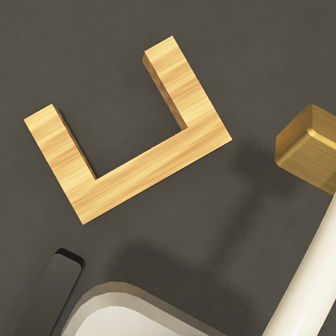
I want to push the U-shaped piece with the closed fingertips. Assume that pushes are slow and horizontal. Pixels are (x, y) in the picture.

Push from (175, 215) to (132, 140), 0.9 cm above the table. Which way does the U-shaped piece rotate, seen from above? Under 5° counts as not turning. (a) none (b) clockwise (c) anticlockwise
a
